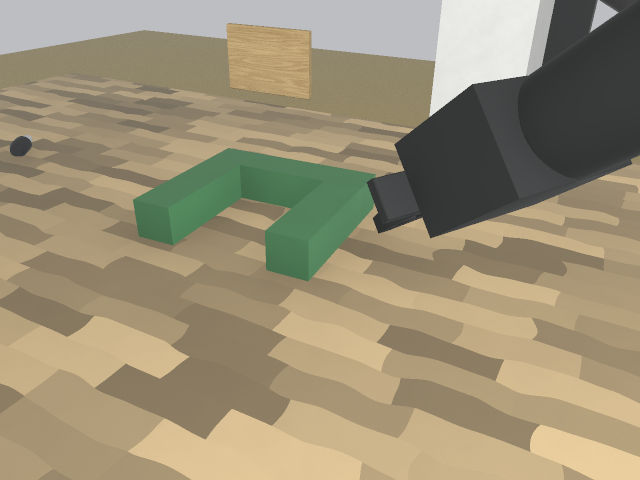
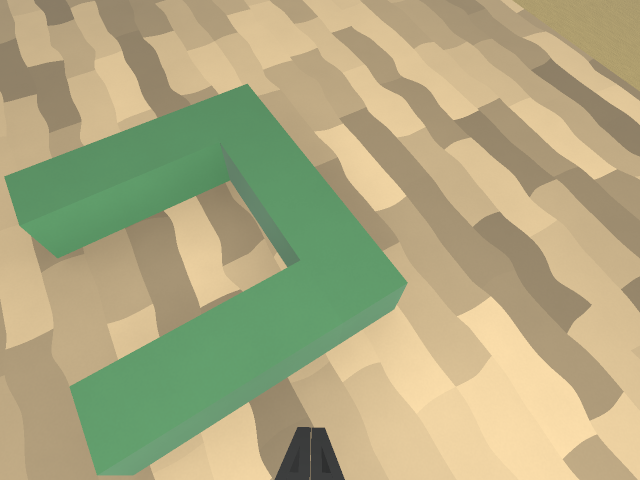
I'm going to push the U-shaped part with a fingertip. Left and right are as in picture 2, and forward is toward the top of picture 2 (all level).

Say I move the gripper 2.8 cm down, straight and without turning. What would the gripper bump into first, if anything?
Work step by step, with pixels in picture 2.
Path of the gripper's tip: (310, 440) to (310, 445)
Height above the table: 1.7 cm to -1.1 cm
After 1.3 cm, a finger hits the table at (310, 455).
Answer: The table
